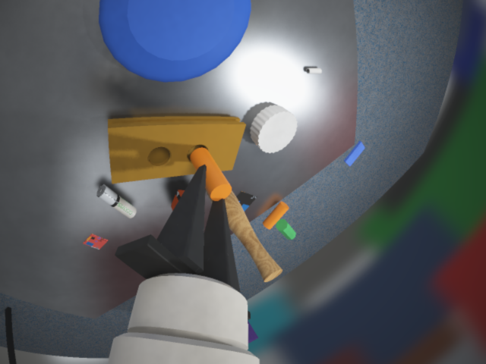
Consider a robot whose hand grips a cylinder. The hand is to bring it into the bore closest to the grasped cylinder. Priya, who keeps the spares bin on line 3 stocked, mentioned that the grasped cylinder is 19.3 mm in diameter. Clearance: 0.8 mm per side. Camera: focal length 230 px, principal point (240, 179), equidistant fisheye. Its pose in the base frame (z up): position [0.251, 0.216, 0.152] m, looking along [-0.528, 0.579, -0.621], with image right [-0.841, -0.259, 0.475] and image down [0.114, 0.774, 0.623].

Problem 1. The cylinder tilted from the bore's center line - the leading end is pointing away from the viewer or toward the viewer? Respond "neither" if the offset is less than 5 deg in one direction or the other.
neither

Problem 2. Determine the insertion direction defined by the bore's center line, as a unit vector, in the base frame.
[0.00, 0.00, -1.00]

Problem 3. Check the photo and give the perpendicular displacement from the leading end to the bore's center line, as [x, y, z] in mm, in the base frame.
[0.5, 0.4, 0.0]

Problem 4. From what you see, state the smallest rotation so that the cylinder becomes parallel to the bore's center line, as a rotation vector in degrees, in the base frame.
[2, 0, 0]
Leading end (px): (199, 155)
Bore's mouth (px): (197, 154)
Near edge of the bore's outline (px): (193, 147)
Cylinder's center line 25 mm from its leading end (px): (209, 172)
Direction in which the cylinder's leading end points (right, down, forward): [-0.46, -0.66, 0.60]
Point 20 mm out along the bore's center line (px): (205, 166)
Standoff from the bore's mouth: 3 mm
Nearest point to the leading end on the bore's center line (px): (198, 156)
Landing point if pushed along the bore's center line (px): (198, 154)
